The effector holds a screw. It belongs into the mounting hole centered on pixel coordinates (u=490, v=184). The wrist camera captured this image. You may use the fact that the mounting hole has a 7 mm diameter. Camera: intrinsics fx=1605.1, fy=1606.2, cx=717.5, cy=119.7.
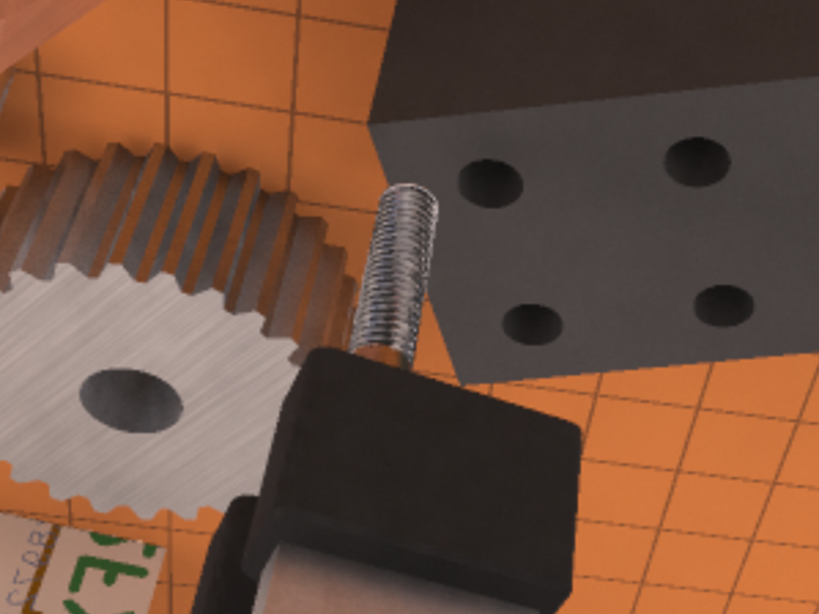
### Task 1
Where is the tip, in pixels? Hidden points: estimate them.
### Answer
(409, 203)
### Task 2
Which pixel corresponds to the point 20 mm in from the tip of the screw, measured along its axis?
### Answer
(381, 352)
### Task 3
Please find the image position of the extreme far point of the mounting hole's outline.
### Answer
(485, 207)
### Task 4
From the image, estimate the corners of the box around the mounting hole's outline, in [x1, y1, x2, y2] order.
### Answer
[456, 159, 523, 208]
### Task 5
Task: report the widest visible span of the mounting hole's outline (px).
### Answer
67 px
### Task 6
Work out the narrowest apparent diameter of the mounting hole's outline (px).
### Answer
48 px
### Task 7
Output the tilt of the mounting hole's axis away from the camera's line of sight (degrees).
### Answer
43 degrees
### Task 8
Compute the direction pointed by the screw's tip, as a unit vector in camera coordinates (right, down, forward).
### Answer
[-0.03, -0.62, 0.78]
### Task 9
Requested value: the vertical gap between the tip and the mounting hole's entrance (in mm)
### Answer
8 mm
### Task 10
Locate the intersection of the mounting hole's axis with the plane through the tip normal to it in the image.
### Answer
(482, 240)
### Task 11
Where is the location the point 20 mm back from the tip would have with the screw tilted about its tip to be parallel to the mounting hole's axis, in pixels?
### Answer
(378, 357)
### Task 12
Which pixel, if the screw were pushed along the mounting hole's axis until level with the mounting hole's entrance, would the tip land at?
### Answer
(420, 148)
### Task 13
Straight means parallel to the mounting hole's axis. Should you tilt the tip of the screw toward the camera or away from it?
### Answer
toward
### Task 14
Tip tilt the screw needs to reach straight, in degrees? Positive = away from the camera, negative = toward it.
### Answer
-2°
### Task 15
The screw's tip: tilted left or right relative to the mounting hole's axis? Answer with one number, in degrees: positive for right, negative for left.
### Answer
-1
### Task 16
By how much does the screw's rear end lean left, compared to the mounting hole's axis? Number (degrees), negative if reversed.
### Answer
-1
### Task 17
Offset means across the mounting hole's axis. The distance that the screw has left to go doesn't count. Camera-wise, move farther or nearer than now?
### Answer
Farther
